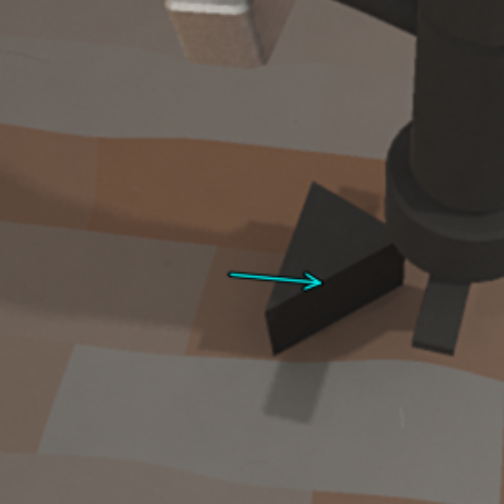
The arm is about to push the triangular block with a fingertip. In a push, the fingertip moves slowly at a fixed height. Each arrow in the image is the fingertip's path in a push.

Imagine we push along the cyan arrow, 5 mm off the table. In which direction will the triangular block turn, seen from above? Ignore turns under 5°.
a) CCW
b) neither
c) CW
b

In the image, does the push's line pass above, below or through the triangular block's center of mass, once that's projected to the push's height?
Through it

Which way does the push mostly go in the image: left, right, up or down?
right

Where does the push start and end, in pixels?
From (230, 274) to (319, 282)
